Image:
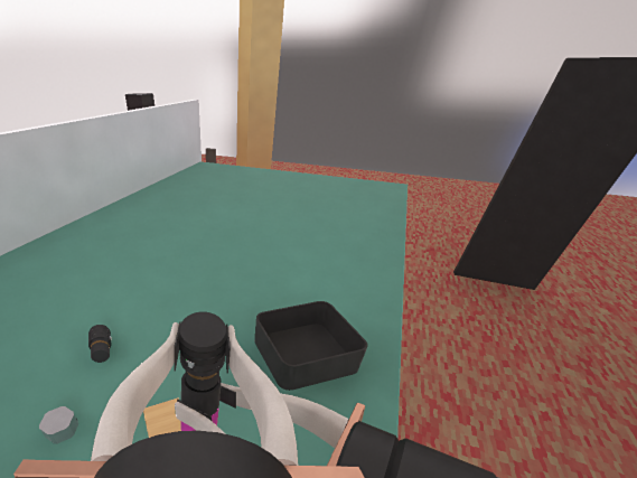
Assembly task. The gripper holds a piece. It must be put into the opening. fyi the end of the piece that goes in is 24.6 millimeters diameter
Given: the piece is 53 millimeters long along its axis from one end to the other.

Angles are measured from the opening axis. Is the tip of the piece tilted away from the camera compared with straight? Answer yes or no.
yes
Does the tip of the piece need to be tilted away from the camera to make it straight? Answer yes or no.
no
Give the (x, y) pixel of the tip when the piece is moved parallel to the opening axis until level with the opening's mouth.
[201, 386]
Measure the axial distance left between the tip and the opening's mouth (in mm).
10.2 mm
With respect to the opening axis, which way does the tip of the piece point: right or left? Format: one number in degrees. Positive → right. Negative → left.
1
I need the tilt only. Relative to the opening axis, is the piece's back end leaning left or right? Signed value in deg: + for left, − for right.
1
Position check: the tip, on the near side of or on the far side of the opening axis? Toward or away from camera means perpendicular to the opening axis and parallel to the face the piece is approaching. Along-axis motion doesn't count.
Near side
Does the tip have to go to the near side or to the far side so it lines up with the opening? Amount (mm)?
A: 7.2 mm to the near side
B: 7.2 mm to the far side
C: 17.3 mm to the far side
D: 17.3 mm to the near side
B
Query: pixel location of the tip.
[202, 376]
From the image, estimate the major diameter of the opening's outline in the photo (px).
35 px
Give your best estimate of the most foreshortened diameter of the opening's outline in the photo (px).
23 px
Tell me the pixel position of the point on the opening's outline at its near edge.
[200, 392]
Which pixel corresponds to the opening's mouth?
[201, 380]
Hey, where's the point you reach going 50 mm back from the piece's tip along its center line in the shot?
[202, 332]
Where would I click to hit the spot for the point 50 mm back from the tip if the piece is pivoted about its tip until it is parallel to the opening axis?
[205, 316]
